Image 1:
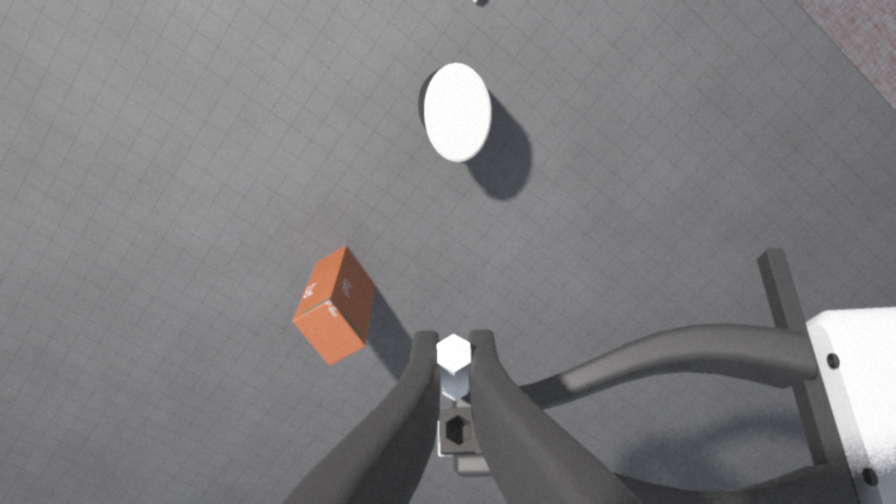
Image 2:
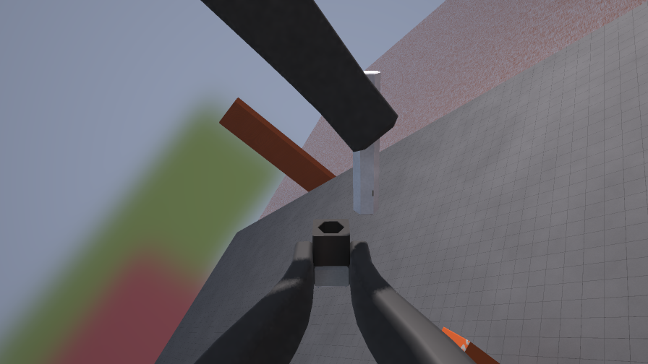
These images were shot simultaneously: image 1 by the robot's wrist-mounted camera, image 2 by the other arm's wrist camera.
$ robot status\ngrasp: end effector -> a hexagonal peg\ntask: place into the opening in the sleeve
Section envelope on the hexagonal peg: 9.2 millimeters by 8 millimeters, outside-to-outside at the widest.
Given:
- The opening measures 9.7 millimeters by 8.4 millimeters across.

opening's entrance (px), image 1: [458, 429]
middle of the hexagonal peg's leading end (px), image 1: [454, 386]
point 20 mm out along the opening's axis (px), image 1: [462, 422]
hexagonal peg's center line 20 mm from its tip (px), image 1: [454, 375]
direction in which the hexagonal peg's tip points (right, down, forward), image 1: [0.02, 0.40, 0.92]
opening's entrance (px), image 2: [331, 227]
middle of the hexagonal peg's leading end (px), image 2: [365, 210]
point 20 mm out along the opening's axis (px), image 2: [330, 177]
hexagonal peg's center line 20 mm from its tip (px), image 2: [366, 158]
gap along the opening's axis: 6 mm
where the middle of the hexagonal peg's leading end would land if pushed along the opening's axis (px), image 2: [365, 224]
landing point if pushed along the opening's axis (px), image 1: [453, 390]
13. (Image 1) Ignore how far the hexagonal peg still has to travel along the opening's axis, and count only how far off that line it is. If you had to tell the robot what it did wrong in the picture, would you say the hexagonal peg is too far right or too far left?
I'd say it's too far left.
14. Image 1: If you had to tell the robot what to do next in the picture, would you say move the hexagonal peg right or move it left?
I'd say move it right.
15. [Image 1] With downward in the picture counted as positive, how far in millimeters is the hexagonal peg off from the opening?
-13 mm
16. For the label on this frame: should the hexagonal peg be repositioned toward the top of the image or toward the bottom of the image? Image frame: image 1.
Bottom
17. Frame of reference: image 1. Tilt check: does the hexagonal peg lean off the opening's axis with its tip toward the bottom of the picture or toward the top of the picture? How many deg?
up, 1°
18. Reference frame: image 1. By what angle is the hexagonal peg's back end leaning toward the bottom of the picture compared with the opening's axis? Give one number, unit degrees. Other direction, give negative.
1
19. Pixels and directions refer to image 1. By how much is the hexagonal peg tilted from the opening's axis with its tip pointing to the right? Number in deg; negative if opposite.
3
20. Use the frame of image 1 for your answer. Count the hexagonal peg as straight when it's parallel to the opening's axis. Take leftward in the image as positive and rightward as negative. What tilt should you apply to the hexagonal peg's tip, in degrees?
3°
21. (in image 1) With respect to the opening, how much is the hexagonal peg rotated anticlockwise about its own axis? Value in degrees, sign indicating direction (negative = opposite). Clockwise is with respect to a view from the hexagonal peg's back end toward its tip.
0
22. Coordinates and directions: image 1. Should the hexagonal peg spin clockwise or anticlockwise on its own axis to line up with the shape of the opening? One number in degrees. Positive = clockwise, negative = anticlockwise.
0
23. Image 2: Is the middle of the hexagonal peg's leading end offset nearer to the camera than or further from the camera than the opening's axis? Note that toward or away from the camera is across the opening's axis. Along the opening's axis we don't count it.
further
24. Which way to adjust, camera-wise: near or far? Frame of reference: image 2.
Near.
